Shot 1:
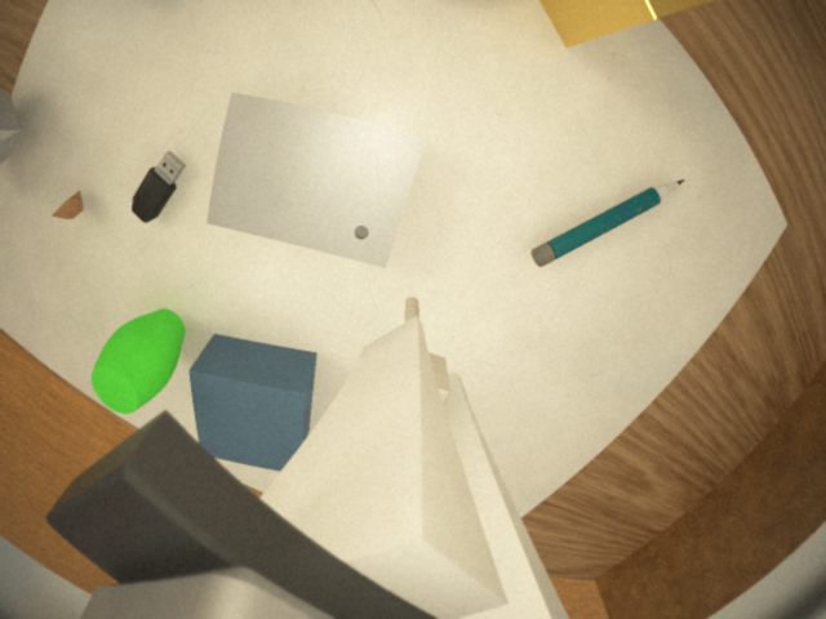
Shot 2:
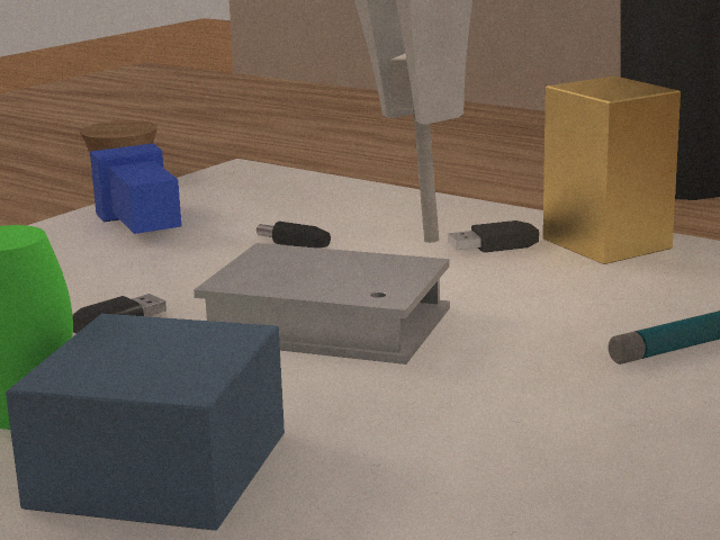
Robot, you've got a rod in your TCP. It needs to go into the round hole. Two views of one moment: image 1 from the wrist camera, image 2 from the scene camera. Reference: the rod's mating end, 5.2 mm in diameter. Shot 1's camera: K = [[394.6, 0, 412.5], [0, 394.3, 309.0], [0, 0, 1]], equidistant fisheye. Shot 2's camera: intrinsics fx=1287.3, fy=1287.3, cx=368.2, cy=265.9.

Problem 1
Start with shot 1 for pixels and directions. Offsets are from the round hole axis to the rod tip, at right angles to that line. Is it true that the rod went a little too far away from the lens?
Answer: Yes
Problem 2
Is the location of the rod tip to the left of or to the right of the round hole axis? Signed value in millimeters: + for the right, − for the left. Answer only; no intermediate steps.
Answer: +20
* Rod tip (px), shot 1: x=412, y=303
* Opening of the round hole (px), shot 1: x=361, y=232
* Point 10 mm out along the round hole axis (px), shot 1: x=360, y=239
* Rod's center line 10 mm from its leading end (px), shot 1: x=412, y=314
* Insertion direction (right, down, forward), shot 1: [-0.07, -0.44, 0.90]
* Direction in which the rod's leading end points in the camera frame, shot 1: [0.00, -0.40, 0.92]
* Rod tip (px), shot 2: x=431, y=240
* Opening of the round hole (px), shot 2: x=378, y=294
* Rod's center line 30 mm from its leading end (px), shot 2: x=424, y=154
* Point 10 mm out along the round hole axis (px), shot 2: x=377, y=268
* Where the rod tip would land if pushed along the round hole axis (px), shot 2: x=432, y=314
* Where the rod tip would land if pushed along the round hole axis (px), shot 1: x=407, y=277
